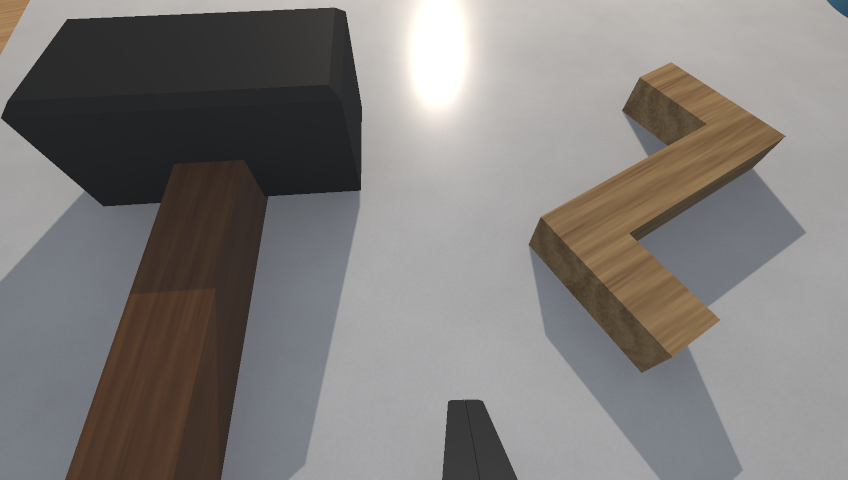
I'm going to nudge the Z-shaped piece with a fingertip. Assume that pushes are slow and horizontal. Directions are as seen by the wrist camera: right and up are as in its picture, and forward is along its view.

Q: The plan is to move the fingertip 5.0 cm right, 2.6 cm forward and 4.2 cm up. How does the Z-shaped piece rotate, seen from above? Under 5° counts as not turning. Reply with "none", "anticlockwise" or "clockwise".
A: none

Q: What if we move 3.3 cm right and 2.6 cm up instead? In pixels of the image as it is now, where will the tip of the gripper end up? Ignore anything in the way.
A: (597, 304)

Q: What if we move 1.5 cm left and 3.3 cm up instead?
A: (404, 278)

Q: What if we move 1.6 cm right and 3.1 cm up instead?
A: (527, 284)

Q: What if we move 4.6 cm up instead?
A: (464, 224)
